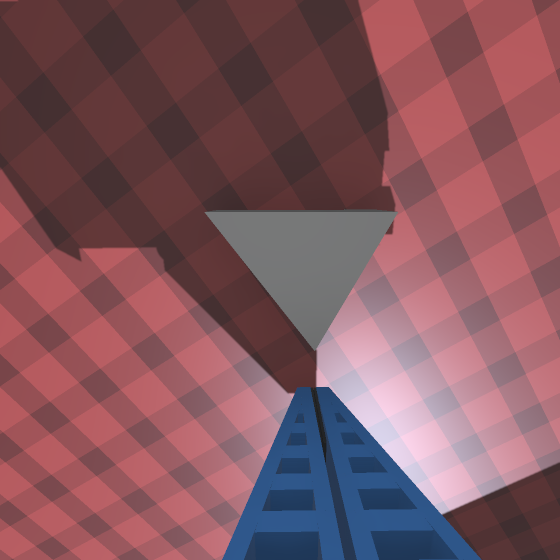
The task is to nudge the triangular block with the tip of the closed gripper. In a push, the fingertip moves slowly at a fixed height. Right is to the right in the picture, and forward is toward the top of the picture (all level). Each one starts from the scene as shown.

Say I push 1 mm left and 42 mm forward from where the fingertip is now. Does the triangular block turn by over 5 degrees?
Yes

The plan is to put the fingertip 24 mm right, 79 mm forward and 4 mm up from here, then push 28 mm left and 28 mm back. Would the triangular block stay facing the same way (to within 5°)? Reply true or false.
false

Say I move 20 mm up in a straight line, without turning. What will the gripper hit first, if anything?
Nothing

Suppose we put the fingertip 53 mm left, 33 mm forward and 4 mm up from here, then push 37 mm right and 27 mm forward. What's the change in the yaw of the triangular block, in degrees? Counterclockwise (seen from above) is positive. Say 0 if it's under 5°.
-34

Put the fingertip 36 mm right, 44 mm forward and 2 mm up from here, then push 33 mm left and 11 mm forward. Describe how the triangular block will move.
It slides, and turns counterclockwise by about 30° (seen from above).

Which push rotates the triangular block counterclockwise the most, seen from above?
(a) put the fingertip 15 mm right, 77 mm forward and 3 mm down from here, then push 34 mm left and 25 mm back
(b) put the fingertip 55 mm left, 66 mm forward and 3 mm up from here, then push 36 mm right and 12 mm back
(a)

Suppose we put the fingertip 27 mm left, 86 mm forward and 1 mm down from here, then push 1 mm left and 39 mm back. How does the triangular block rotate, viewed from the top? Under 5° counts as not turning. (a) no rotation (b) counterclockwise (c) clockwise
b

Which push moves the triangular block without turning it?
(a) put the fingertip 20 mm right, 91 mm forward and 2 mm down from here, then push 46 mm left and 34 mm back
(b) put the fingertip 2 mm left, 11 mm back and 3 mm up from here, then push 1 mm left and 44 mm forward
(b)
